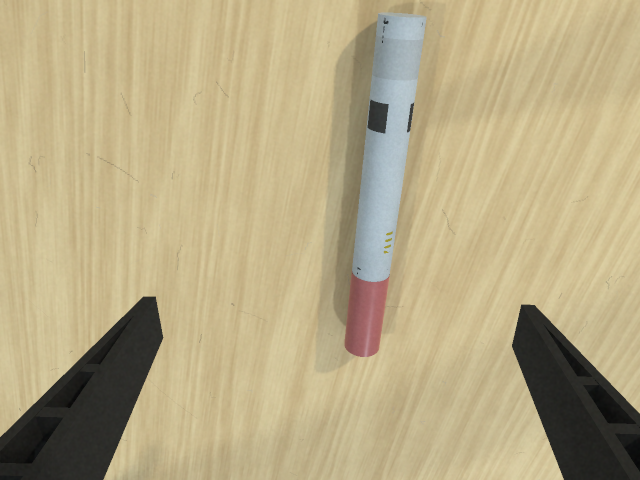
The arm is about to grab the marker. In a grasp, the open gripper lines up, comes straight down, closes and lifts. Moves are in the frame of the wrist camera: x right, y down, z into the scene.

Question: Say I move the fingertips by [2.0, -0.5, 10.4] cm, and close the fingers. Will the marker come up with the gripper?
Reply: Yes

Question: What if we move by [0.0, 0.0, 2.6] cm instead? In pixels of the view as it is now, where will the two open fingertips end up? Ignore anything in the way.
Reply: [189, 303] and [479, 309]

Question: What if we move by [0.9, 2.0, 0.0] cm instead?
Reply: [199, 407] and [557, 417]

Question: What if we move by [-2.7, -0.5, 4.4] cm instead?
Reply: [116, 279] and [370, 284]

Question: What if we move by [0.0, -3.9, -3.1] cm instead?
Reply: [98, 101] and [593, 105]

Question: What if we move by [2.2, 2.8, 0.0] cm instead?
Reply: [257, 443] and [616, 454]
